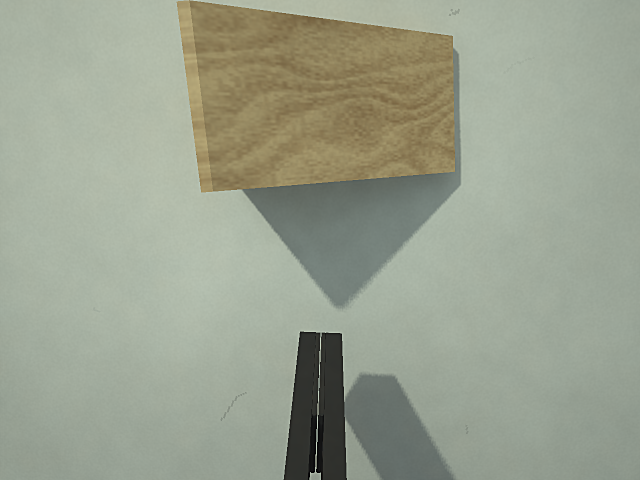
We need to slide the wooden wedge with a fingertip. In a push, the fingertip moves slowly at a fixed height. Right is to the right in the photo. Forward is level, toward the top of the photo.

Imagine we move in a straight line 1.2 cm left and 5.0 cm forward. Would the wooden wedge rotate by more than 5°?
Yes
